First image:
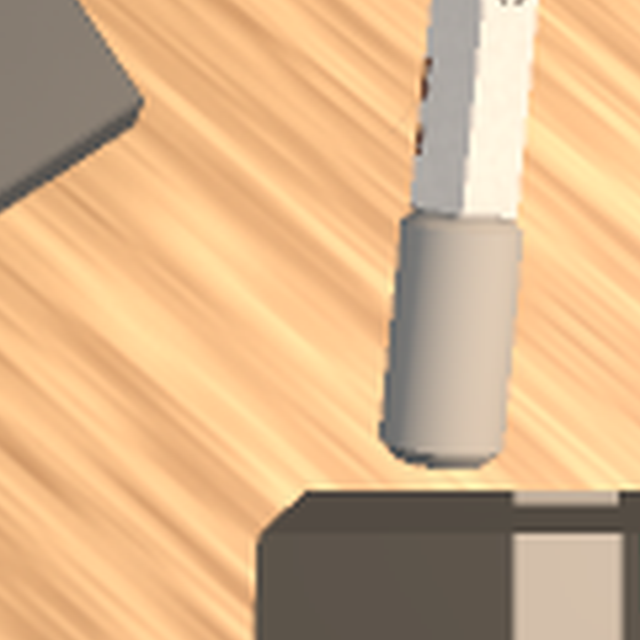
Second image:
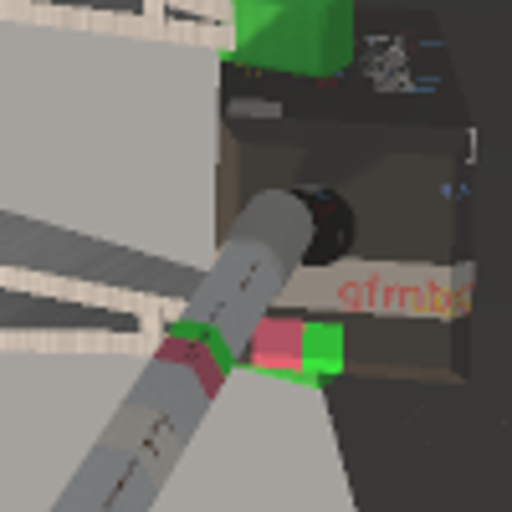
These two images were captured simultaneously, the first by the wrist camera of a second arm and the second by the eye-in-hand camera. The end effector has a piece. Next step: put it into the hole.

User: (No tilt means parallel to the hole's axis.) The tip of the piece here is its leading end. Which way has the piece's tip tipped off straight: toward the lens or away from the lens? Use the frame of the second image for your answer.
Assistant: Toward the lens, by 5°.

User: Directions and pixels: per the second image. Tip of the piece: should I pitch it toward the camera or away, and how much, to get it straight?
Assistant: Away, 5°

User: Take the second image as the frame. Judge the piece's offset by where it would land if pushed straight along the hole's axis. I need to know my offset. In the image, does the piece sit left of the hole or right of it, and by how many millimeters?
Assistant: Left of it, 3.5 mm

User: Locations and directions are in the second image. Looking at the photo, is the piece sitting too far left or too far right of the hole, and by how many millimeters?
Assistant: Too far left, 3.5 mm

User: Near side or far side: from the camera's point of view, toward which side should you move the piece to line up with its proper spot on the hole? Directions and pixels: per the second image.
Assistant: Far side

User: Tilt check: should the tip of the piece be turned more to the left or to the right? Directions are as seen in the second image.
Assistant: left

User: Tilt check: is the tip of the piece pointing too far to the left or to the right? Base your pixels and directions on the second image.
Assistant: right

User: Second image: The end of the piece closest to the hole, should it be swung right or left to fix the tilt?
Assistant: It should be swung left.
